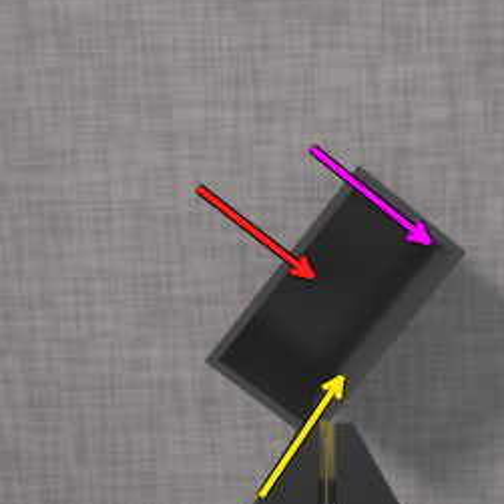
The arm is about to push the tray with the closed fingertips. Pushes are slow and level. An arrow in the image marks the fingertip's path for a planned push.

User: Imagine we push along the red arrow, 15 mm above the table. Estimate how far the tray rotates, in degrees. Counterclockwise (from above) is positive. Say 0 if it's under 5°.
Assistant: 0
